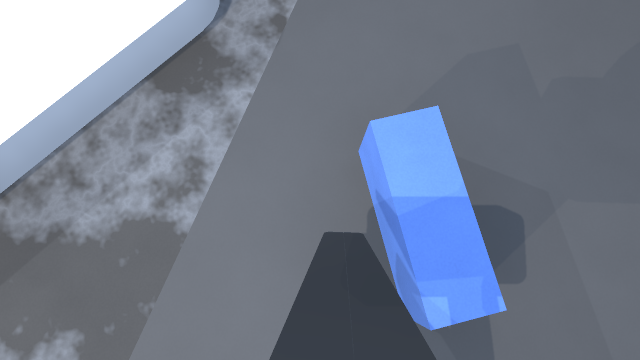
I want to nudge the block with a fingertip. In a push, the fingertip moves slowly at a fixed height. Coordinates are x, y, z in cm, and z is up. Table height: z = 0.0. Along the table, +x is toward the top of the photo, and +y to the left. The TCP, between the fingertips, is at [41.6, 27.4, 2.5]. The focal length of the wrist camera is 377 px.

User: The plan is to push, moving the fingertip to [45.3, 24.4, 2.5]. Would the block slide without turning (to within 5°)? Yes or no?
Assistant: No

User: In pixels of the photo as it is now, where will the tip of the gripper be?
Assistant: [419, 137]

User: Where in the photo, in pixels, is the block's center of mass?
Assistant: [420, 217]
